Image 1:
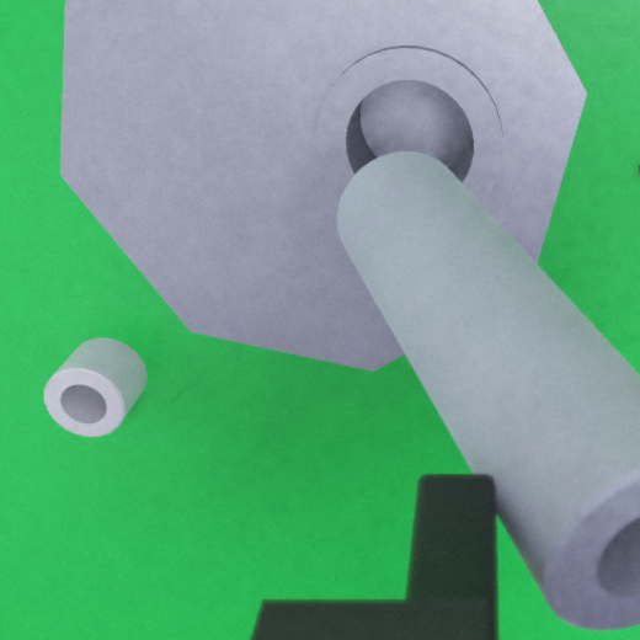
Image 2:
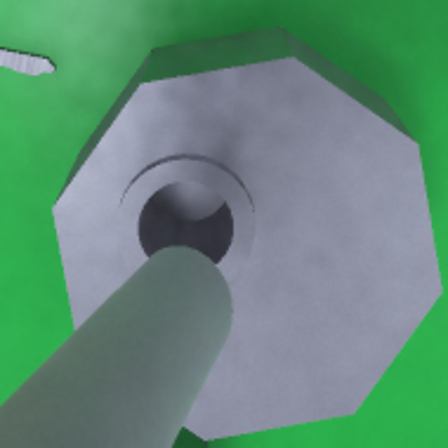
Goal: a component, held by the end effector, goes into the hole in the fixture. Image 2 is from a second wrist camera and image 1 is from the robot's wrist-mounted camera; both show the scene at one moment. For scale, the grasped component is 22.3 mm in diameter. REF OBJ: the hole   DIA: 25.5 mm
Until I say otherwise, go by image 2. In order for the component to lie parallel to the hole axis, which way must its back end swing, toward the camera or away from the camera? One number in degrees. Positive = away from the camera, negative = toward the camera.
12
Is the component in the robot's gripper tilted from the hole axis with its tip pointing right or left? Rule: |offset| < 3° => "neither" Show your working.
Tip at [181, 304]
30 mm back along its center line: [118, 391]
If it were straight, that would be at [171, 443]
The difference has a component of 57.7 px left
At about 6.22 px/mm, that's 57.7 / 6.22 = 9.3 mm
Its back end leans asin(9.3 / 30) = 18° that way, so its tip points right
=> Right
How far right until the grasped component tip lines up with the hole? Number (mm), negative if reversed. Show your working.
Tip at [181, 304], hole at [185, 228]
Gap along the axis ≈ 32.2 mm
Pushed straight in, it lands at [188, 214]
Its miss has a component of 1.6 px right
Scale that way ≈ 3.78 px/mm
Offset = 1.6 / 3.78 = 0.4 mm
=> -0.4
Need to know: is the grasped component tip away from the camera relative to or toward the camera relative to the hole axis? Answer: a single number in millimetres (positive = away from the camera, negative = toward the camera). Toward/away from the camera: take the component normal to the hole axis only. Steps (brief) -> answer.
Image 2: tip at [181, 304], hole at [185, 228]
Image 1: tip at [401, 215], hole at [410, 146]
Let g be the gap along the axis, d the offset away from image 2's camera, and s the offset to the right in image 2
s ≈ 0.4 mm
In image 2 it looks 13.9 mm out along the axis: 0.53 g + 0.85 d = 13.9
In image 1 it looks 11.3 mm out along the axis: 0.25 g - 0.79 d + 0.55 s = 11.3
Solving: g = 32.3 mm, d = -3.8 mm
=> -3.8
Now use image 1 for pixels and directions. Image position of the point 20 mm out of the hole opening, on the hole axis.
[402, 173]
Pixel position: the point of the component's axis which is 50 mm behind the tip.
[514, 368]
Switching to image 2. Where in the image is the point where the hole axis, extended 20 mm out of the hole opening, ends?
[181, 281]
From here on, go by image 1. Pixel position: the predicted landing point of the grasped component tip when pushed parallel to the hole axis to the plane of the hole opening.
[414, 164]
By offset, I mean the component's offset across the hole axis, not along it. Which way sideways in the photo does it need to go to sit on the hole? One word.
left
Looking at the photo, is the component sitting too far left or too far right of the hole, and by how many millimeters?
Too far right, 0.7 mm
